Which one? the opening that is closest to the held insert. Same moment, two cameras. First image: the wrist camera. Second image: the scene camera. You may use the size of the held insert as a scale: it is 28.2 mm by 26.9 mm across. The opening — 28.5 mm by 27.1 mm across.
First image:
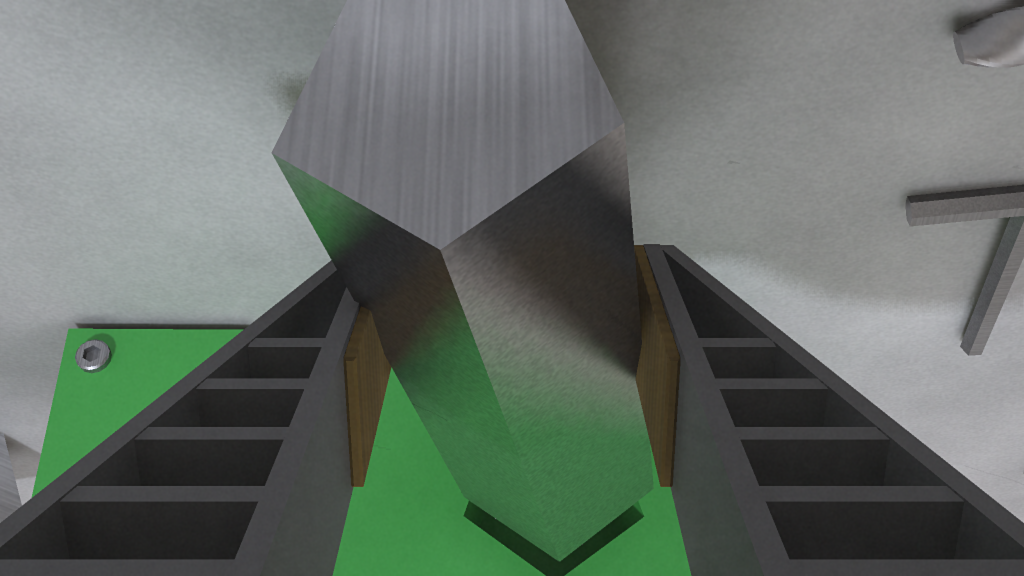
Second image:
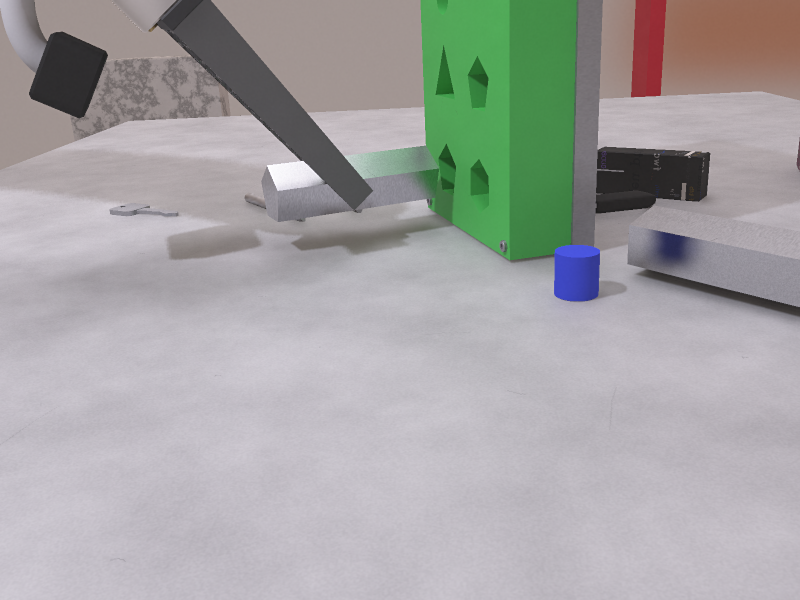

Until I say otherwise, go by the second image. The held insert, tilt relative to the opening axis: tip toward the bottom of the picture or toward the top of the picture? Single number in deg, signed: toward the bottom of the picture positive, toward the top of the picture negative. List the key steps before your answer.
Tip at (427, 173)
50 mm back along its center line: (341, 185)
If it were straight, that would be at (336, 182)
The difference has a component of 2.9 px toward the bottom of the picture
At about 1.94 px/mm, that's 2.9 / 1.94 = 1.5 mm
Its back end leans asin(1.5 / 50) = 2° that way, so its tip points toward the top of the picture
So: -2

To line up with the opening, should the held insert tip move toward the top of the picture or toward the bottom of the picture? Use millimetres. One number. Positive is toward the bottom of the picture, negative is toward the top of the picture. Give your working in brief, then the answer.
Tip at (427, 173), opening at (447, 171)
Gap along the axis ≈ 11.5 mm
Pushed straight in, it lands at (447, 170)
Its miss has a component of 0.1 px toward the top of the picture
Scale that way ≈ 1.86 px/mm
Offset = 0.1 / 1.86 = 0.1 mm
So: 0.1

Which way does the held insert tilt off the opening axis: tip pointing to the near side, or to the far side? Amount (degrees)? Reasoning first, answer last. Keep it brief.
If it were straight, the held insert would be seen about 72° from end-on
It's seen about 64° from end-on
Its back end leans 72 - 64 = 8° to the near side, so its tip points to the far side
So: far side, 8 deg

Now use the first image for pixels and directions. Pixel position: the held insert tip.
(557, 463)

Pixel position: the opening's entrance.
(553, 488)

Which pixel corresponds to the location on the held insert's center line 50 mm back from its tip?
(511, 310)

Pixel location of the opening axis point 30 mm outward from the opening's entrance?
(563, 416)

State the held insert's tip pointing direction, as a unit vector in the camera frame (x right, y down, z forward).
[0.14, 0.48, 0.87]

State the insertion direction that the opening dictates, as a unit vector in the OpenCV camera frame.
[-0.01, 0.48, 0.88]

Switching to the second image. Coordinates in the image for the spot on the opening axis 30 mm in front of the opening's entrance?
(394, 176)

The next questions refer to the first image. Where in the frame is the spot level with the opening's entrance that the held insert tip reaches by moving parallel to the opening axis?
(553, 488)

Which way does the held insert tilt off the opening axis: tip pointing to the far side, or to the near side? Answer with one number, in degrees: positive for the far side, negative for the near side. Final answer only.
1
